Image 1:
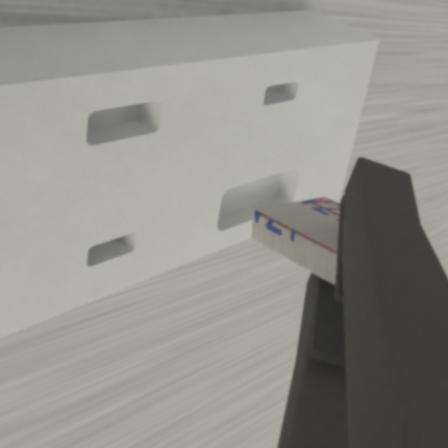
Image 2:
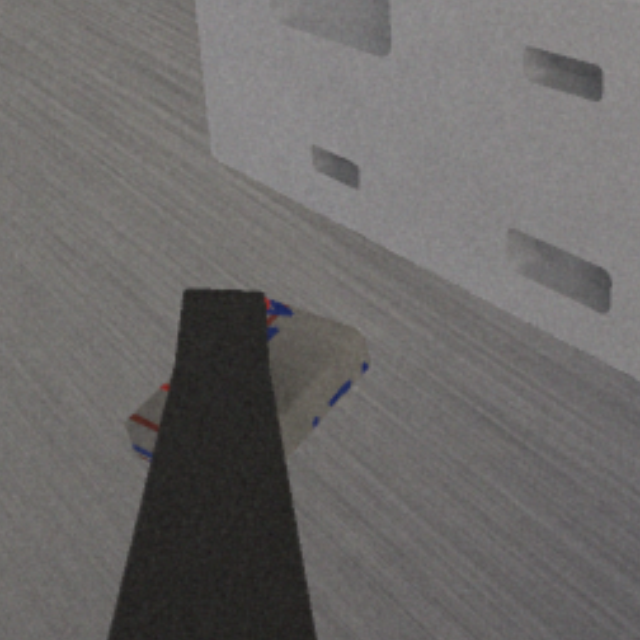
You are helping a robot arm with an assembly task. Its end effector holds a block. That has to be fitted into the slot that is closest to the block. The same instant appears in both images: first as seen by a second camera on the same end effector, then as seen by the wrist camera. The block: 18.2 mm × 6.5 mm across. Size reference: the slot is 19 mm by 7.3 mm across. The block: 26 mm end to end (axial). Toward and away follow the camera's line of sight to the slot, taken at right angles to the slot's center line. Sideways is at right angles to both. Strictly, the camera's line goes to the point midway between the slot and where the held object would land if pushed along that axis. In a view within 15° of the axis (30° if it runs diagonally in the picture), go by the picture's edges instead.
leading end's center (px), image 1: [290, 218]
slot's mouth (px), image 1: [125, 122]
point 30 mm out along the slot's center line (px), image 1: [236, 182]
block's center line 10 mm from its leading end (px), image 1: [323, 234]
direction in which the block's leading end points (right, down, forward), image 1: [-0.70, -0.33, 0.63]
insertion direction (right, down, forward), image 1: [-0.82, -0.44, 0.36]
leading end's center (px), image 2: [311, 329]
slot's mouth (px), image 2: [556, 269]
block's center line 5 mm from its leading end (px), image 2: [288, 352]
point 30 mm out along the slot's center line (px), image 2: [398, 347]
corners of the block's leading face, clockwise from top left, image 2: [252, 291], [364, 329], [373, 368], [262, 328]
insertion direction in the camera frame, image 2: [0.84, -0.30, 0.44]
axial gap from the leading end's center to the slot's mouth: 40.0 mm
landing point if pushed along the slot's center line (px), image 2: [527, 229]
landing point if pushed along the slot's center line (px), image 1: [144, 138]
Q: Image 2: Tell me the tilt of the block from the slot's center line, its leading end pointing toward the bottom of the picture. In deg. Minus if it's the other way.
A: -18
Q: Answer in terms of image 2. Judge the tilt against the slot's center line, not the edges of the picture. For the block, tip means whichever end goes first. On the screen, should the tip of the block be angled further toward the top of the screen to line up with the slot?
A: No
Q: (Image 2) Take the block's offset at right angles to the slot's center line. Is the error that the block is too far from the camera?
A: Yes
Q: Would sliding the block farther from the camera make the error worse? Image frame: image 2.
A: Yes
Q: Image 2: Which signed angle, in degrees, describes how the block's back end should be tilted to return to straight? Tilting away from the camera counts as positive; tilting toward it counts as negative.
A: +5°
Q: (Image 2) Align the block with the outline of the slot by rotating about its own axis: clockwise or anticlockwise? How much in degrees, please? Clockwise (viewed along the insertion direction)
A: 0°
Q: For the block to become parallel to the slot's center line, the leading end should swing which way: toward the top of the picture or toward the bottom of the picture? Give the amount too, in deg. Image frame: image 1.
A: up, 2°
